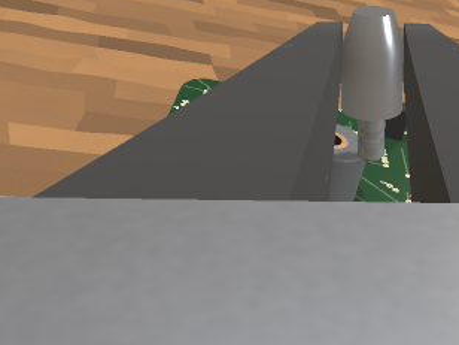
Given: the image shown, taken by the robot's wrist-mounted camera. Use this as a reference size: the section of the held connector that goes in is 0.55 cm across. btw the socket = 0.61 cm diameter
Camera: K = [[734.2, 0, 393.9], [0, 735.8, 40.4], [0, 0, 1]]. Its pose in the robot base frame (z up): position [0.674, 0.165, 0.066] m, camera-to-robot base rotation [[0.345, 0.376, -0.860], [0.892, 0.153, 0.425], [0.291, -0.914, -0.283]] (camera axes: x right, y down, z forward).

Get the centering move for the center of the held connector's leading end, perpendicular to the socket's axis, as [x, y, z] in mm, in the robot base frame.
[-11.6, -5.3, 0.0]

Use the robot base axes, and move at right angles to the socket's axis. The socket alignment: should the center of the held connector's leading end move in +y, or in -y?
-y

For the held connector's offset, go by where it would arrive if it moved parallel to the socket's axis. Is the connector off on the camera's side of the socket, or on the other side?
the camera's side

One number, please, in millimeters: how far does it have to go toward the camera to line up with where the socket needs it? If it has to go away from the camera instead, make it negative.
-8 mm

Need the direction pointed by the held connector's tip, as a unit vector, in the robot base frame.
[0.09, 0.25, -0.96]

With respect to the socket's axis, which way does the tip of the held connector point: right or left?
Right

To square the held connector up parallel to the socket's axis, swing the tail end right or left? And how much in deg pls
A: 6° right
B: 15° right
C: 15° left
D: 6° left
B

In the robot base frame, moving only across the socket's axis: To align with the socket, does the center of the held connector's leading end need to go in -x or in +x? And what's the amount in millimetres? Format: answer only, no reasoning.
-x, 12 mm
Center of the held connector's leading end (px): [370, 157]
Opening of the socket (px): [328, 138]
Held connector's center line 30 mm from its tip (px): [373, 18]
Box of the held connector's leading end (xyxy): [361, 153, 380, 162]
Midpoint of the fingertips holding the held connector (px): [373, 44]
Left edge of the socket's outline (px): [315, 134]
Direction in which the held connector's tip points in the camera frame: [-0.03, 0.95, 0.30]
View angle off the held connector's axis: 63°
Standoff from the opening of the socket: 3 mm
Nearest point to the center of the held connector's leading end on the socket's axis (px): [331, 128]
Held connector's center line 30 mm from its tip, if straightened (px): [414, 24]
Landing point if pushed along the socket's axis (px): [367, 168]
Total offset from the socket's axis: 13 mm
